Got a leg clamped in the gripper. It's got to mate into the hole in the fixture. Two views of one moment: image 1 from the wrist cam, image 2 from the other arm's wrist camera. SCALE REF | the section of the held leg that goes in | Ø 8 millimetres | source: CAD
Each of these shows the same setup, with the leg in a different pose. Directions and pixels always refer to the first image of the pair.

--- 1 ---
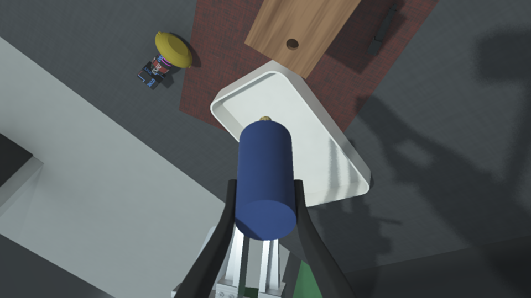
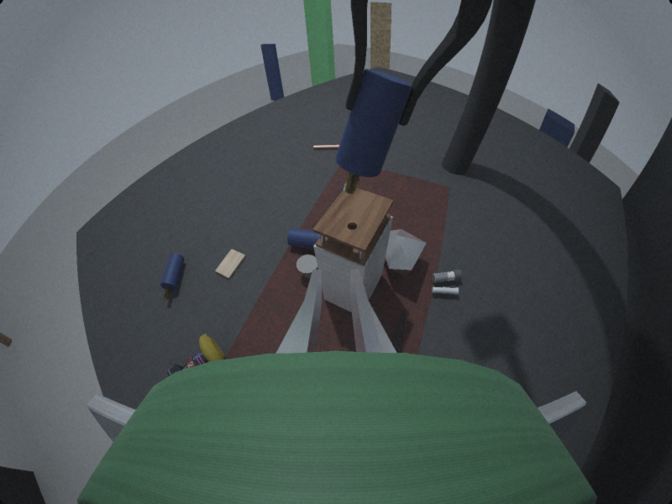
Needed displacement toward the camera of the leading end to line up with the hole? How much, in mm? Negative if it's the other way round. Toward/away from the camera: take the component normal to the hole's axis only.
19.3

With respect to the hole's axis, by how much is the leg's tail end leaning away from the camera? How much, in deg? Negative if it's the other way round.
-13
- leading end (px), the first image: (265,120)
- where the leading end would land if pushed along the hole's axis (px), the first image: (288,69)
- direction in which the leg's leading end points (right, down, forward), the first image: [0.00, -0.61, 0.79]

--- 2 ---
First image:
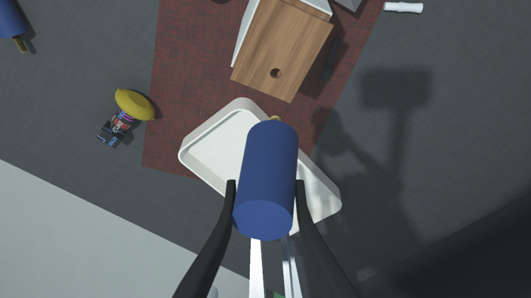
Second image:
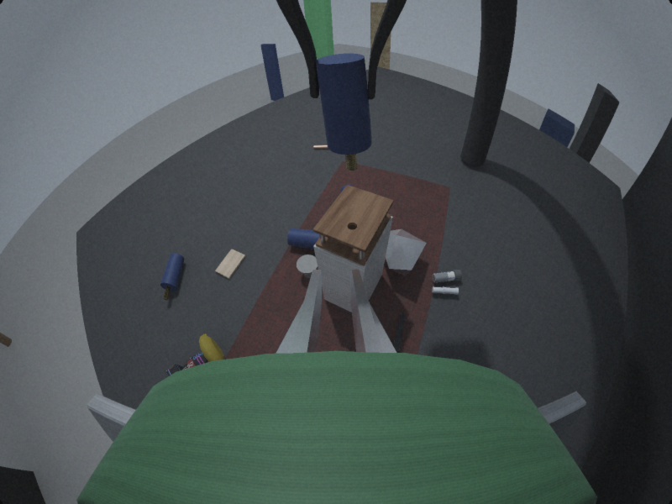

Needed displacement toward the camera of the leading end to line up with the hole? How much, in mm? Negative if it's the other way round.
0.3

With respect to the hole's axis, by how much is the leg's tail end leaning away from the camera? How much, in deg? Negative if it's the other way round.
0
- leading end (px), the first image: (275,120)
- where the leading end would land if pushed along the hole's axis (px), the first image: (275,73)
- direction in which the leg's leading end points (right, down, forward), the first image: [0.09, -0.61, 0.78]

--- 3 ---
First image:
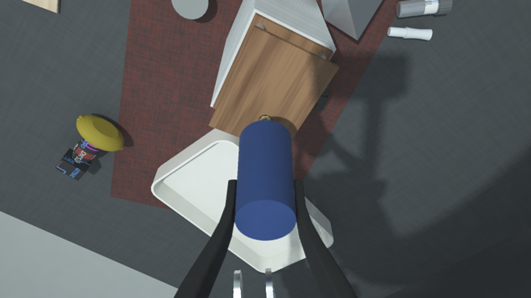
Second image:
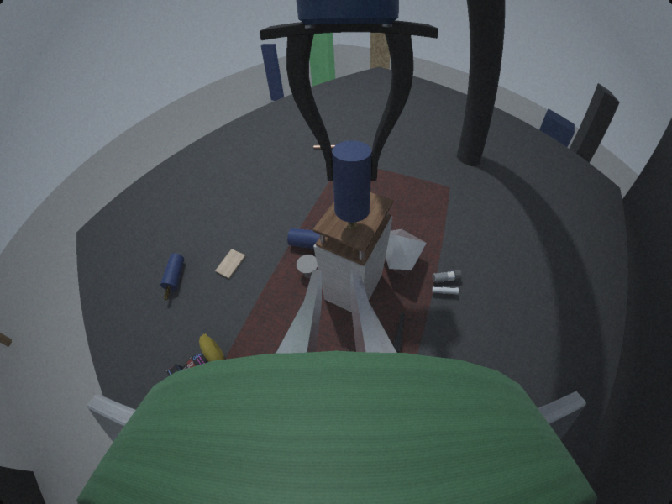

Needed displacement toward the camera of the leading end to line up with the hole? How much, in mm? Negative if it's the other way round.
0.0

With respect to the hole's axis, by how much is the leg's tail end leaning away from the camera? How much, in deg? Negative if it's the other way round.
0
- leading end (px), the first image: (265,120)
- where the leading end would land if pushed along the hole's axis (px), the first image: (265,120)
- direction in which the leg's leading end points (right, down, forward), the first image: [0.00, -0.61, 0.79]

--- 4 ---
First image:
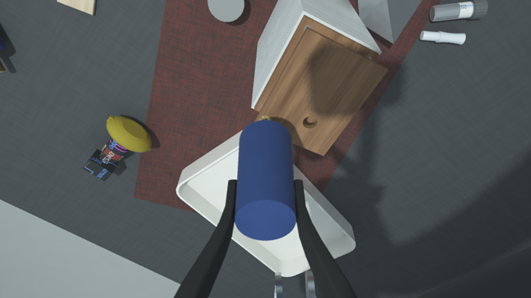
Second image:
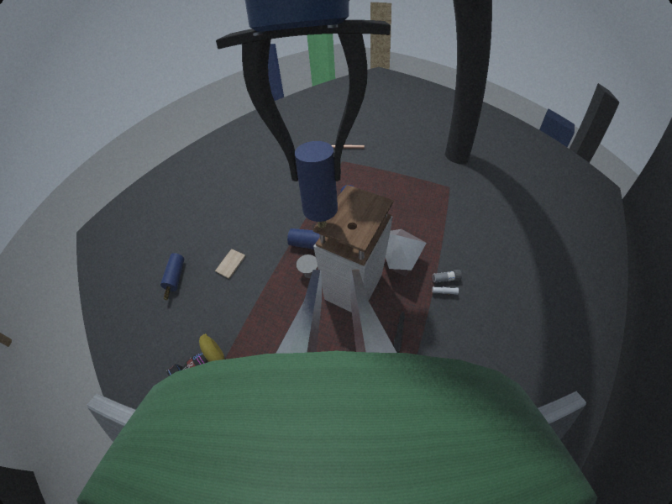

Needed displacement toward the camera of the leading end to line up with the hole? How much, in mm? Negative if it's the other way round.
-3.3

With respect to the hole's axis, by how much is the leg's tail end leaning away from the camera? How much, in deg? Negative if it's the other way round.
1
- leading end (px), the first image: (265,120)
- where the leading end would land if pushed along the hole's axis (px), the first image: (265,120)
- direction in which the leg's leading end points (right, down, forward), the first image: [0.00, -0.61, 0.79]

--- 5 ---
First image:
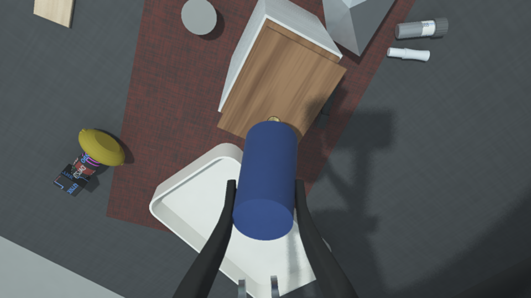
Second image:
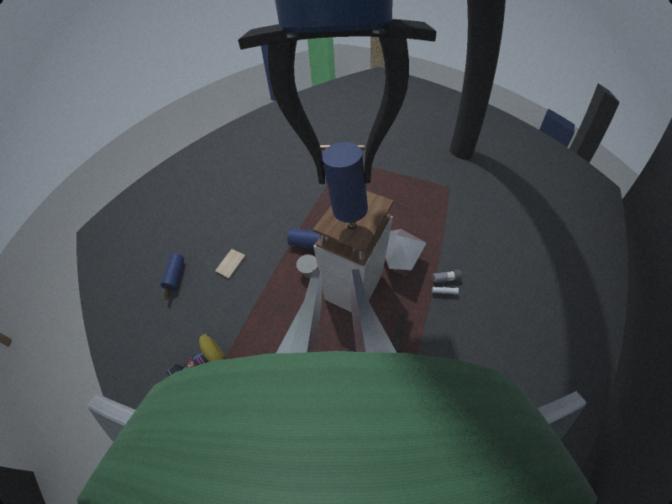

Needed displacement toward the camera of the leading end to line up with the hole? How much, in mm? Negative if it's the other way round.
-1.4

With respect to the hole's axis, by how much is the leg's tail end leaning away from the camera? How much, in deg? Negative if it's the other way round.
5
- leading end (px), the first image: (273,122)
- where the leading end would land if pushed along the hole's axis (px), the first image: (273,120)
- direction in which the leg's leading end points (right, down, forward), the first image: [0.08, -0.60, 0.80]
